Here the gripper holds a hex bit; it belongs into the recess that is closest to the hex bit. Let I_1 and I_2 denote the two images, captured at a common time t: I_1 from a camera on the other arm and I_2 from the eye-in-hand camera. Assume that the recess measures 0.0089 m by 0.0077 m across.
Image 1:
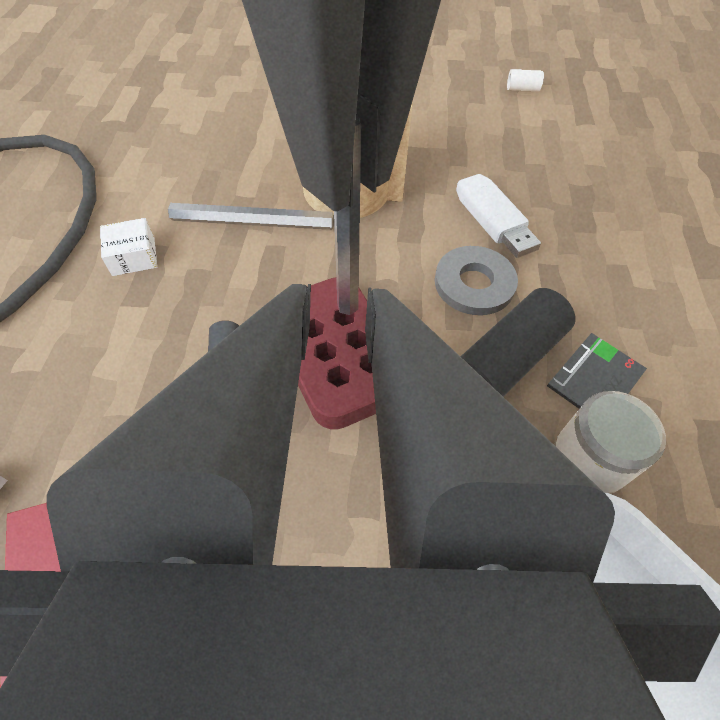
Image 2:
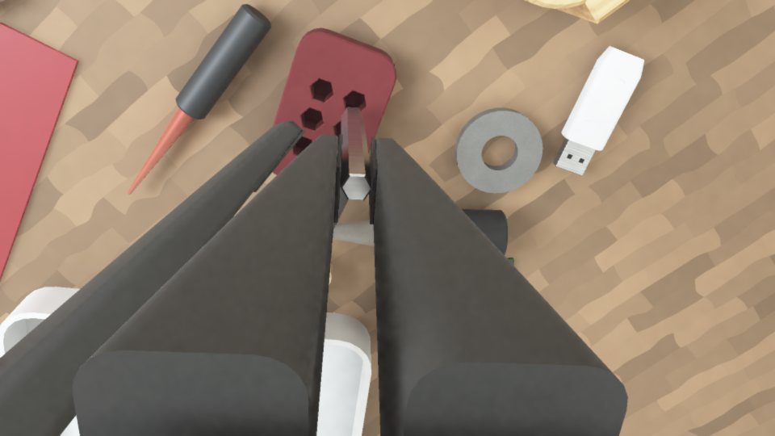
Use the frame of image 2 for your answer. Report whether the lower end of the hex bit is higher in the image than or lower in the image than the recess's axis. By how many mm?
Lower, 2.9 mm
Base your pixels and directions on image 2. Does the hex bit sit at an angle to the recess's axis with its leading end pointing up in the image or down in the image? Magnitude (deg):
Down, 1 degree
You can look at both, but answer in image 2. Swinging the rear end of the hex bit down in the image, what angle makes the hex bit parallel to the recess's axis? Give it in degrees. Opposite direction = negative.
1
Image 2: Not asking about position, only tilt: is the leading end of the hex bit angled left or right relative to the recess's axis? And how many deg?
Left, 1 degree
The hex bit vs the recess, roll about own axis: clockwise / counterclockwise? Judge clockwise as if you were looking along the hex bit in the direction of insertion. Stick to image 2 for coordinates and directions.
Counterclockwise
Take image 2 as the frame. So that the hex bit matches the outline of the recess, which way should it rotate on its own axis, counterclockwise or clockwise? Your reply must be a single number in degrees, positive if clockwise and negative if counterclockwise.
17
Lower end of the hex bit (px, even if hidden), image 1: (347, 307)
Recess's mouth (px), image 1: (344, 316)
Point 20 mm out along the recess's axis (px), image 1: (343, 281)
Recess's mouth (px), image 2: (355, 102)
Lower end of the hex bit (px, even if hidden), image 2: (352, 116)
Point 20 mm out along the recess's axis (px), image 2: (354, 117)
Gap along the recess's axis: 8.7 mm
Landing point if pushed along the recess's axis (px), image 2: (352, 110)
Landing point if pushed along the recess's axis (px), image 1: (347, 321)
